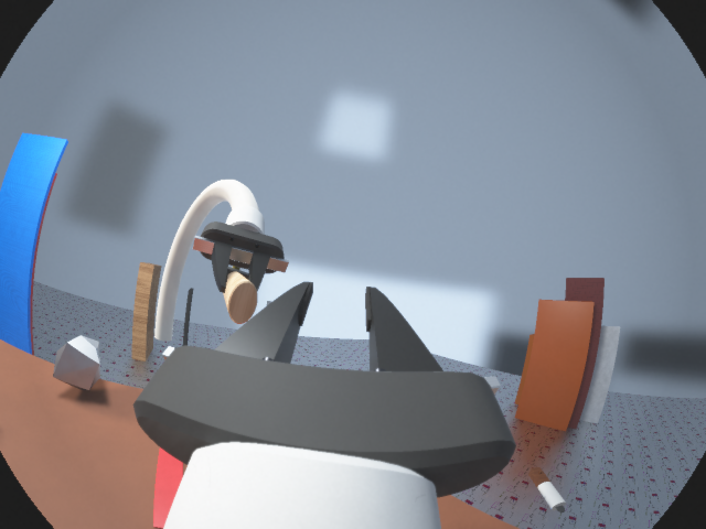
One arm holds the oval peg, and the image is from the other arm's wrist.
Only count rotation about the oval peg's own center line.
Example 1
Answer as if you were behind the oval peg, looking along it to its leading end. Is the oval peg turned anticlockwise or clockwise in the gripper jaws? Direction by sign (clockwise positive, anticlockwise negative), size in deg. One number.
-4
